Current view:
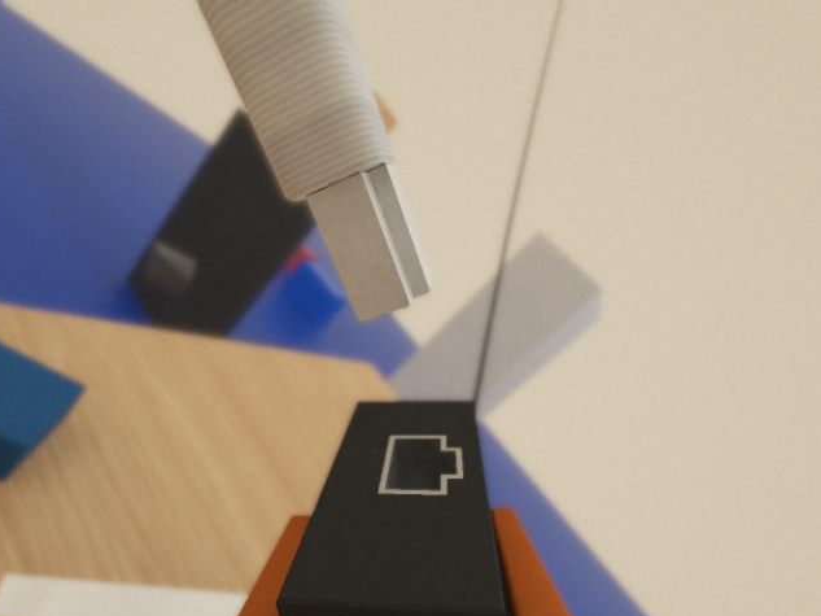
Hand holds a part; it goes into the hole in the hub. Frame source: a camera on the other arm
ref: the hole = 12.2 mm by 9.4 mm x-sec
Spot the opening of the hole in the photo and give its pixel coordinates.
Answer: [415, 462]
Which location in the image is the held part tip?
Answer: [392, 301]
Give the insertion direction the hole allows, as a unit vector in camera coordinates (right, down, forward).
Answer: [0.05, 0.90, 0.44]
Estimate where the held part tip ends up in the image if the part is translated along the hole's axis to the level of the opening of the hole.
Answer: [400, 441]
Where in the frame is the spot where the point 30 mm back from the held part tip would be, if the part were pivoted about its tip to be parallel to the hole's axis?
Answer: [374, 1]
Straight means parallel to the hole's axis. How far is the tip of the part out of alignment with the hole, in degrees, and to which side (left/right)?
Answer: 18 degrees, right
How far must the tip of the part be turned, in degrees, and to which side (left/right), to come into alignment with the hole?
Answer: 18 degrees, left
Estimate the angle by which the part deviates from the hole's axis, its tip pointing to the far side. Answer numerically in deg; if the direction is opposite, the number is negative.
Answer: -1
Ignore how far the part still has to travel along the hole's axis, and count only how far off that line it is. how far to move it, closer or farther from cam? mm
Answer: closer, 5.4 mm
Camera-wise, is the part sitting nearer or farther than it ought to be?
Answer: farther
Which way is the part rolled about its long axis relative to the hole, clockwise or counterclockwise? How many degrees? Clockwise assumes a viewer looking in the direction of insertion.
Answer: clockwise, 3 deg
